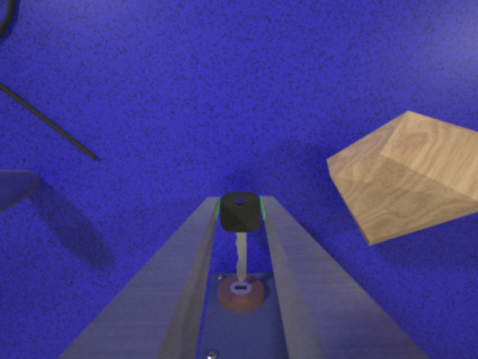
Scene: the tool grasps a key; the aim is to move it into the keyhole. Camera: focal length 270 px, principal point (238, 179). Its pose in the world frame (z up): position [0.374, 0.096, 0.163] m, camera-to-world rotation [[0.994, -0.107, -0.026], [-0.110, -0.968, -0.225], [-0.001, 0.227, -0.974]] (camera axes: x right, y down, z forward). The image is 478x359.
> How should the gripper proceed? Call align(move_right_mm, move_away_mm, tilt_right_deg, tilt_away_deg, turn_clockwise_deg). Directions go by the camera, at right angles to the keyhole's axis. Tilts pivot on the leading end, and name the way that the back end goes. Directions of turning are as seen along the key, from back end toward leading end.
align(-0.2, 0.2, 0, 0, 0)
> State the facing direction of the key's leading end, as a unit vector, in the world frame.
[-0.10, -1.00, 0.00]
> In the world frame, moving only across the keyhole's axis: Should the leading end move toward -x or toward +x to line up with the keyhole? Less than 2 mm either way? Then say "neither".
neither
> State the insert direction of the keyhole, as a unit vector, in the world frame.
[-0.10, -1.00, 0.00]
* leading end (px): (241, 279)
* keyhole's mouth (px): (240, 287)
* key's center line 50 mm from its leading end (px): (240, 193)
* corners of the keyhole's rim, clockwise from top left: (234, 285), (246, 285), (246, 289), (234, 289)
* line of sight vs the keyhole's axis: 55.1°
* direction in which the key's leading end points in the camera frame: [0.01, 0.97, 0.23]
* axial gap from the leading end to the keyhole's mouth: 5.1 mm
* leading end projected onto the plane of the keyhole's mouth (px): (241, 287)
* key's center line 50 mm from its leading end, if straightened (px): (240, 193)
